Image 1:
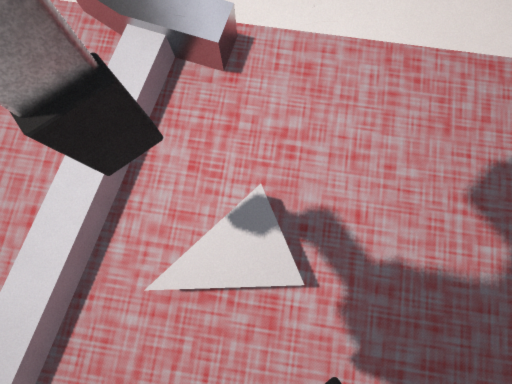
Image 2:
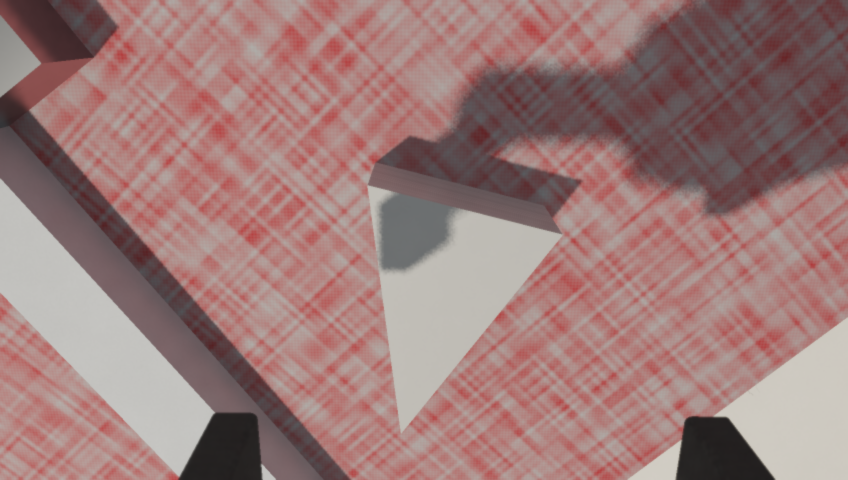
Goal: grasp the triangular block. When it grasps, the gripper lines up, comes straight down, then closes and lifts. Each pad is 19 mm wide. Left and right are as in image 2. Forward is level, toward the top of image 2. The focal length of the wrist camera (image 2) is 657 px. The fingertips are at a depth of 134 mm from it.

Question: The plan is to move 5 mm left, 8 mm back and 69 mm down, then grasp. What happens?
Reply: The fingers miss it, and close on air.
